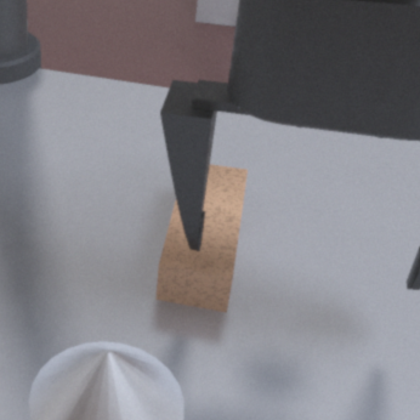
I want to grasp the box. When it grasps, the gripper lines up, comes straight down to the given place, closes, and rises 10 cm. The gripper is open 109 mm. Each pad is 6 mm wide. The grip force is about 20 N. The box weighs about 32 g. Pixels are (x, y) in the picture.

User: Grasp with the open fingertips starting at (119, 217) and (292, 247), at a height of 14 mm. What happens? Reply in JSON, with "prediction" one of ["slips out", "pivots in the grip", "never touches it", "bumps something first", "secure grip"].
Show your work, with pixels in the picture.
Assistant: Way in: clear.
The fingers overlap it by 14 mm from their tips.
Width at the pads: 41 mm
Once gripped, the pads press on it head-on.
Weight: about 32 g
Center of mass: (204, 230), 1 mm horizontally from the middle of where it's gripped
The pads can hold that.
Answer: {"prediction": "secure grip"}
